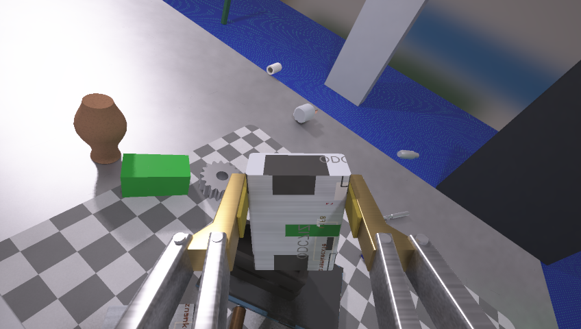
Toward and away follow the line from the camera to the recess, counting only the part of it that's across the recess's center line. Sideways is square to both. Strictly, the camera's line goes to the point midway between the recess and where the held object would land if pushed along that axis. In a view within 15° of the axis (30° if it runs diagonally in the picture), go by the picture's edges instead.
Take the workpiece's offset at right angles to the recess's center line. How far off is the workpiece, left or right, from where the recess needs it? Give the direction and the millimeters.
14.7 mm right

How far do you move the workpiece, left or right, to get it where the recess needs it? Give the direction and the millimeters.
14.7 mm left

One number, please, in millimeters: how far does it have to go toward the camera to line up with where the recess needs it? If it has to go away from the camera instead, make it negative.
-4.9 mm

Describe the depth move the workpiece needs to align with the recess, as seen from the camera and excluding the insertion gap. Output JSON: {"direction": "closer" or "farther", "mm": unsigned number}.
{"direction": "farther", "mm": 4.9}

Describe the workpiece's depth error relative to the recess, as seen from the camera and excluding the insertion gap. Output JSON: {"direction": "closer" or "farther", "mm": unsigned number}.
{"direction": "closer", "mm": 4.9}

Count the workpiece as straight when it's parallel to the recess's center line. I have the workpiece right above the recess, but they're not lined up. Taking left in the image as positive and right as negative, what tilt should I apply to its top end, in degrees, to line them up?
-21.7°

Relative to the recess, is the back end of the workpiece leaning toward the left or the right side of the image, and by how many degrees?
Toward the left side, 21.7 degrees

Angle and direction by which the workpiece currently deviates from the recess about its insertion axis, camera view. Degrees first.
13.8° counterclockwise

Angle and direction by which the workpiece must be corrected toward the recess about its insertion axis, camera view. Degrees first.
13.8° clockwise
